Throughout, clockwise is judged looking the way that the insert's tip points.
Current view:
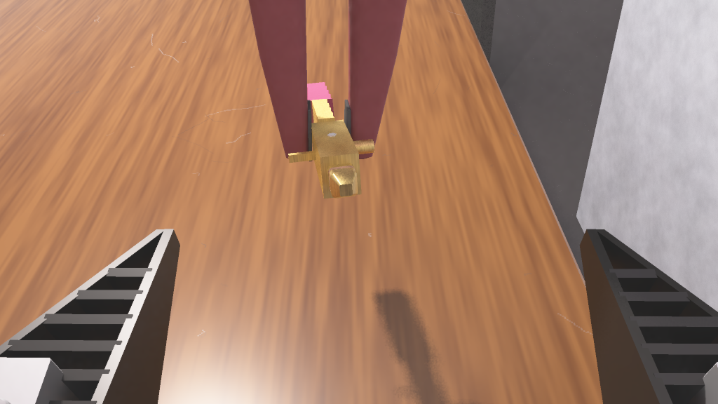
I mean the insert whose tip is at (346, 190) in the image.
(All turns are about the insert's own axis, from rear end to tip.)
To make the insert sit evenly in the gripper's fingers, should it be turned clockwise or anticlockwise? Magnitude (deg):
5° anticlockwise
